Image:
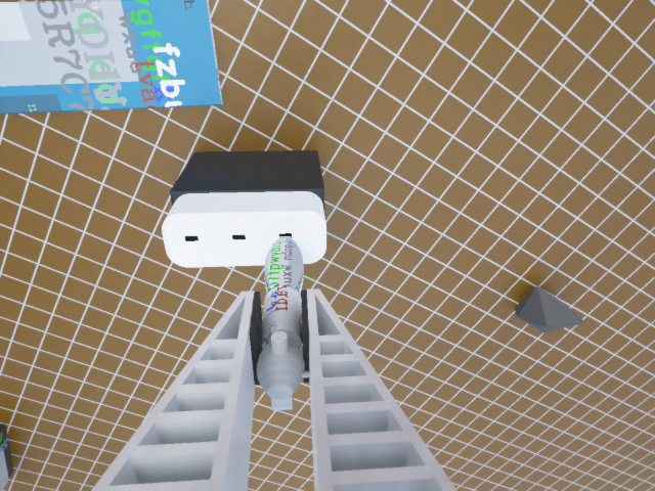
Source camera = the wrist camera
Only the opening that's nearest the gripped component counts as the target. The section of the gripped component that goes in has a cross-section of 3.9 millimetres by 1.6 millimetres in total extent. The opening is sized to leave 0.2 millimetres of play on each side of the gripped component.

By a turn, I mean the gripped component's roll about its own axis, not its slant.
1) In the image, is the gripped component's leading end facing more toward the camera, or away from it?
away
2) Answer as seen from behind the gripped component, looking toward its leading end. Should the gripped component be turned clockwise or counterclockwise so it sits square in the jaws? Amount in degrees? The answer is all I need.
0 degrees
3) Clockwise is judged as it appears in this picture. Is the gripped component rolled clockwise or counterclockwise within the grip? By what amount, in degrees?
0 degrees
